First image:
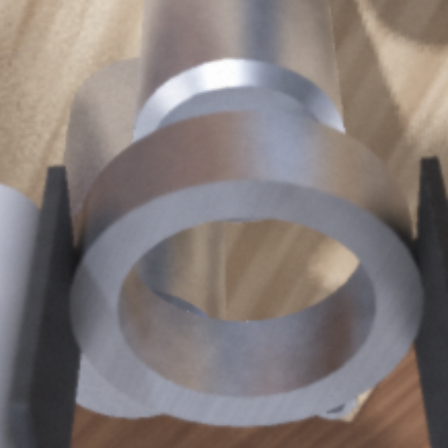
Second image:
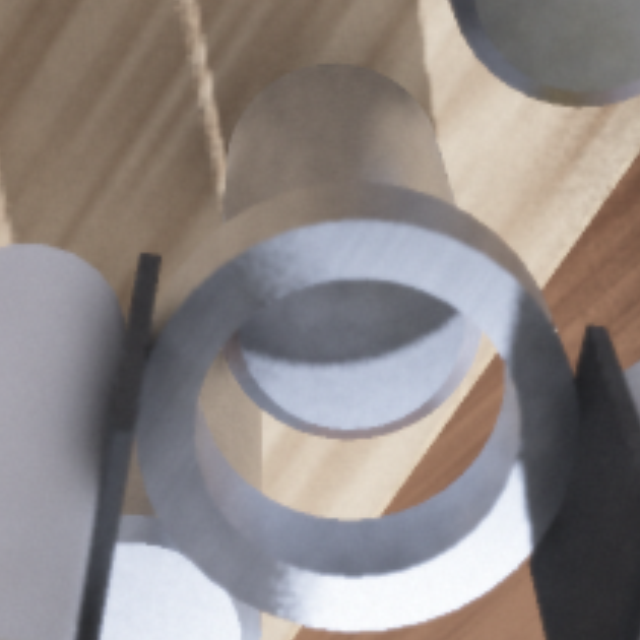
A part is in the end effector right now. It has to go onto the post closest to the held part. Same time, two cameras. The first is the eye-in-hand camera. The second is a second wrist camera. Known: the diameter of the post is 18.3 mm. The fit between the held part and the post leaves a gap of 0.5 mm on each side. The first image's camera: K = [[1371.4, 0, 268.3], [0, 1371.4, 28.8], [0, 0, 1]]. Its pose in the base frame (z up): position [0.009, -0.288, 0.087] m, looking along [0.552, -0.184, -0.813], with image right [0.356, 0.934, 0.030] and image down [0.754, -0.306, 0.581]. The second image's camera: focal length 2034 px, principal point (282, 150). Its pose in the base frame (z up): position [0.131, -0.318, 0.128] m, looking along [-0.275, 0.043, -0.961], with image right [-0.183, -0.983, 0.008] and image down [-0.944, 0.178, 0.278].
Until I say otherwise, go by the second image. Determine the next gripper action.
It's lined up and straight, so slide it straight on.
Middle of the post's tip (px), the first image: (239, 156)
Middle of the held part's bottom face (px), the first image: (245, 237)
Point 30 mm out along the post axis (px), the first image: (244, 447)
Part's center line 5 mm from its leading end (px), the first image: (246, 283)
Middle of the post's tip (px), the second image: (351, 324)
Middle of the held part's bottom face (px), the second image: (352, 380)
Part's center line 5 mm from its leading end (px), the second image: (355, 411)
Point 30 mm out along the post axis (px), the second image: (373, 526)
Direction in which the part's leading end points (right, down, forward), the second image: [-0.01, -0.28, 0.96]
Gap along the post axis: 9.8 mm
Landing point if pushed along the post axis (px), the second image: (346, 324)
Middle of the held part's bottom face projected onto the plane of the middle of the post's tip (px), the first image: (243, 156)
